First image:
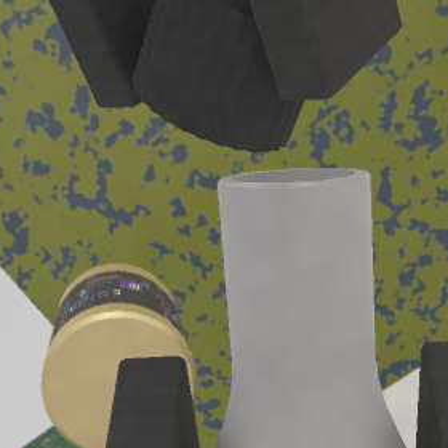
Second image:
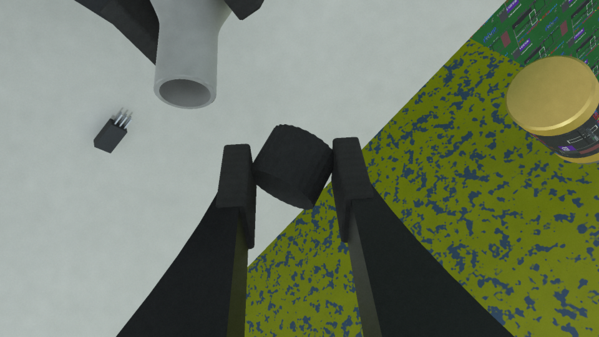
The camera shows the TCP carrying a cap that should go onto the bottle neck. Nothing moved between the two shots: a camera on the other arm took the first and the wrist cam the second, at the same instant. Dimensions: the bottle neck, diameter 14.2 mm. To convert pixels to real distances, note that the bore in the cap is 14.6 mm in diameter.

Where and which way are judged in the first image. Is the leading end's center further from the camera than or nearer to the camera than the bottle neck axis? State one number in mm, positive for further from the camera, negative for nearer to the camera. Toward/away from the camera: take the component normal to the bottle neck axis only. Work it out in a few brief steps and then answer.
The first image: leading end at (212,109), bottle neck at (293,175)
The second image: leading end at (304,146), bottle neck at (185,93)
Let g be the gap along the axis, d the offset away from the first image's camera, and s the offset to the right in the first image
s ≈ -8.1 mm
In the first image it looks 8.4 mm out along the axis: 1.0 g + 0.09 d = 8.4
In the second image it looks 33.0 mm across the axis (right is positive): 0.84 d - 0.54 s = 33.0
Solving: g = 5.3 mm, d = 34.1 mm
Answer: +34.1

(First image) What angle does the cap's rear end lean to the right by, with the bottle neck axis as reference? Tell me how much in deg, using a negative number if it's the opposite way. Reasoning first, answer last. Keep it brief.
Leading end at (212,109)
10 mm back along its center line: (239,30)
If it were straight, that would be at (205,21)
The difference has a component of 33.7 px to the right
At about 8.47 px/mm, that's 33.7 / 8.47 = 4.0 mm
Its rear end leans asin(4.0 / 10) = 24° that way, so its leading end points to the left
Answer: +24

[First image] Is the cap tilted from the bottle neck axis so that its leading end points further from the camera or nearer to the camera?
further

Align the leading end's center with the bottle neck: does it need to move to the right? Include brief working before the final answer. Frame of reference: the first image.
Leading end at (212,109), bottle neck at (293,175)
Gap along the axis ≈ 5.3 mm
Pushed straight on, it lands at (216,153)
Its miss has a component of 74.3 px to the left
Scale that way ≈ 9.21 px/mm
Offset = 74.3 / 9.21 = 8.1 mm
Answer: yes
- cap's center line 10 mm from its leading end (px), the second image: (288,175)
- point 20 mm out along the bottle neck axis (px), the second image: (180,173)
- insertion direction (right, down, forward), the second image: [-0.06, -0.92, 0.38]
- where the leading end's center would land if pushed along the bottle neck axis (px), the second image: (303,129)
